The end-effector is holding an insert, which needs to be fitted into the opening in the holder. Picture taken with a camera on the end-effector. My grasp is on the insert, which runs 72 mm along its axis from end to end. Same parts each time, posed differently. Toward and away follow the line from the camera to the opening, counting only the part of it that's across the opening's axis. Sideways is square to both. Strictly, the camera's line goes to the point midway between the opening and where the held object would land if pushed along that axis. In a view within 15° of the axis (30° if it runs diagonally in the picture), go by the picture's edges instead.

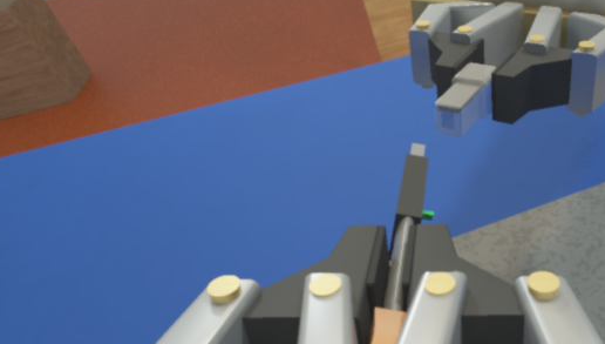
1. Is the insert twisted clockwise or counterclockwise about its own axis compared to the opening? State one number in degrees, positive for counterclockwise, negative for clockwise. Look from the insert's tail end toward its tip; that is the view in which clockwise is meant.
-13
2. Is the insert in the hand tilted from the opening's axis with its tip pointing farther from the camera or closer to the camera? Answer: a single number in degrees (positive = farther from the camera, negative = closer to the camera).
21
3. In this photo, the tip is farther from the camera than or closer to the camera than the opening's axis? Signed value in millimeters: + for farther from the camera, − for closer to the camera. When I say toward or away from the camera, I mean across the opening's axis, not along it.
0.2
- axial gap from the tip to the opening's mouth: 16.5 mm

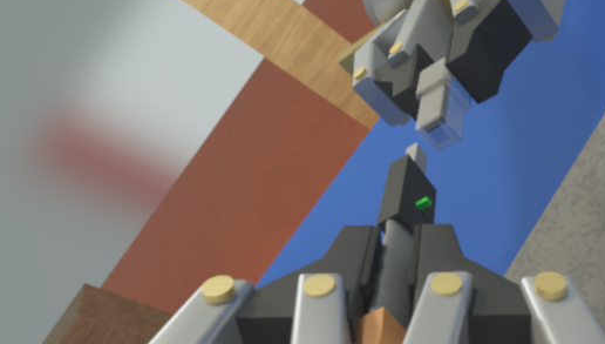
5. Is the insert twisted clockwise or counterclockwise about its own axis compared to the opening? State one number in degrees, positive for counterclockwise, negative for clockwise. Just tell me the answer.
-4
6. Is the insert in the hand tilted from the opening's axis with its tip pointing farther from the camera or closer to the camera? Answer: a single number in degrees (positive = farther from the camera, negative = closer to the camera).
14
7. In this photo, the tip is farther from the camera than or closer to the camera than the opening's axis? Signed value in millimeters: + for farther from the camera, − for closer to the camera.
4.5
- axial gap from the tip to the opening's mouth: 2.2 mm

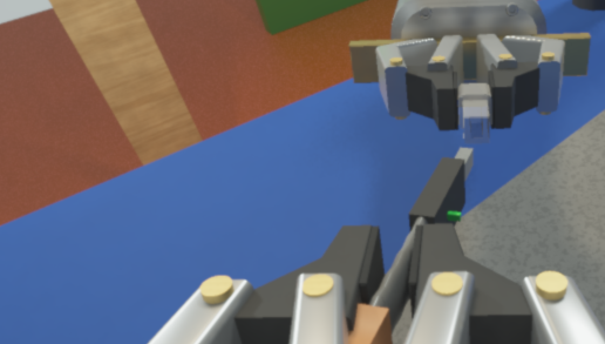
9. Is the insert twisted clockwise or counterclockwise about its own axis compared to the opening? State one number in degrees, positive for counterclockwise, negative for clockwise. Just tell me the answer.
0
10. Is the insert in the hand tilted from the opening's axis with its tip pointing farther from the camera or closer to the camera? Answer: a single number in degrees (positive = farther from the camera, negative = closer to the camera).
2
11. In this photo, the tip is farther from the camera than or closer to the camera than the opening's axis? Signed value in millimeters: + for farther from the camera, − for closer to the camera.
-10.0
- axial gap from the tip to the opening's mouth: 34.4 mm

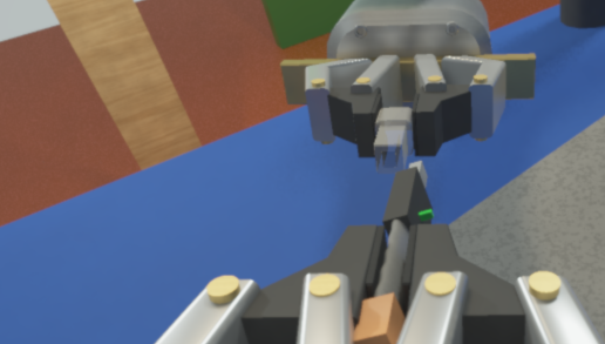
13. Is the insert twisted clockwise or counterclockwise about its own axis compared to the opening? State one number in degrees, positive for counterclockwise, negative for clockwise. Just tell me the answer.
16
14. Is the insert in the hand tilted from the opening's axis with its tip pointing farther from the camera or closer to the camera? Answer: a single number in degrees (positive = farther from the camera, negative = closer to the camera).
5
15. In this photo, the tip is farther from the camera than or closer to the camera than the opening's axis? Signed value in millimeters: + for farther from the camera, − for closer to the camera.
-7.3
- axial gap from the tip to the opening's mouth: 15.9 mm

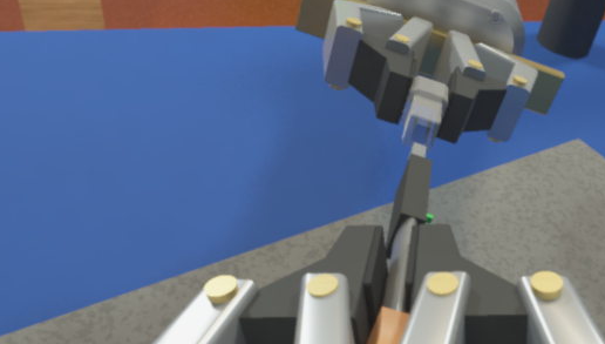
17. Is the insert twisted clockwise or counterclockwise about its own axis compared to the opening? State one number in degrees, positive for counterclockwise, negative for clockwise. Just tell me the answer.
-1
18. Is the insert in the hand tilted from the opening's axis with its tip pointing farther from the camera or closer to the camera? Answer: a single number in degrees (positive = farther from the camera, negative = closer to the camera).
0
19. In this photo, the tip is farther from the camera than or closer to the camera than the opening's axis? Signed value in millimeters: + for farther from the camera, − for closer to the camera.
1.2
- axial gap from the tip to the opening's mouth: 7.4 mm

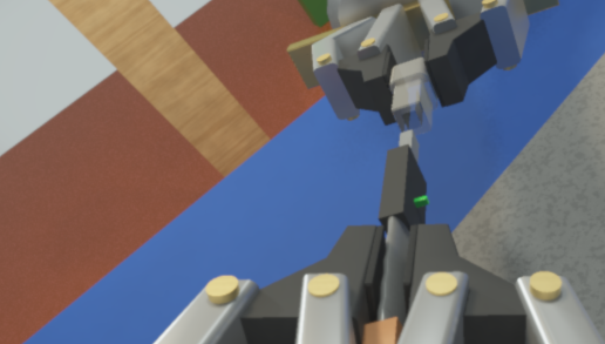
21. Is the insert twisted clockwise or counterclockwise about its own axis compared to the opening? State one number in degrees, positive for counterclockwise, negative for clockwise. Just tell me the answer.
0
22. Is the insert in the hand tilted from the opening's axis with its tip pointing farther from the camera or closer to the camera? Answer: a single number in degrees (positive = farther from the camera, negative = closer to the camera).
0
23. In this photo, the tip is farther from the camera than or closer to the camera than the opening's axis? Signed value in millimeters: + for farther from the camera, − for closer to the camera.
-0.2
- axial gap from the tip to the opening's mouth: 9.0 mm

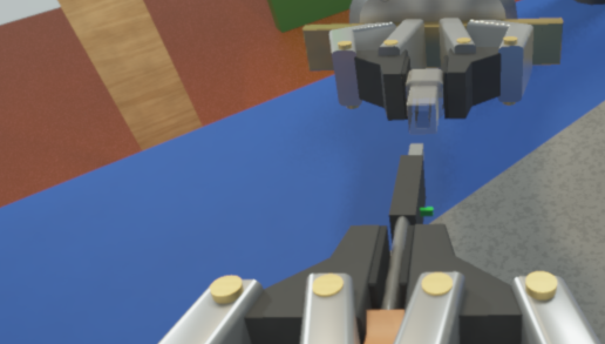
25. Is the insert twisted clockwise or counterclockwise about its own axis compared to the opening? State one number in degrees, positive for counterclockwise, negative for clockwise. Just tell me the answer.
0
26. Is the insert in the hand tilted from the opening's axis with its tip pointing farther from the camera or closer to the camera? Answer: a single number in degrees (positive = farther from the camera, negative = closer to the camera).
0
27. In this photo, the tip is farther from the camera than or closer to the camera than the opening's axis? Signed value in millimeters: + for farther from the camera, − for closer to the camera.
0.0
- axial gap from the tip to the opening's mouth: 19.0 mm

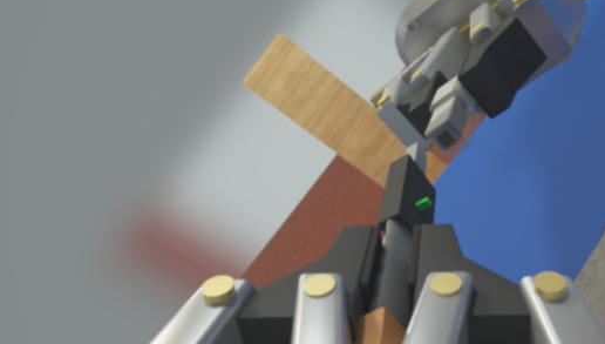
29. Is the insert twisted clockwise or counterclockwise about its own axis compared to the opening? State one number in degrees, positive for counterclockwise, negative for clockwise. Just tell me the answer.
-8
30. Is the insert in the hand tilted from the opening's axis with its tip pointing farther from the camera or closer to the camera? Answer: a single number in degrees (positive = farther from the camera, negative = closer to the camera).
7
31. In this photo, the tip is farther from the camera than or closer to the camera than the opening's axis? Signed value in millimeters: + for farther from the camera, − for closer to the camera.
3.9
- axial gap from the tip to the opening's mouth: 3.6 mm
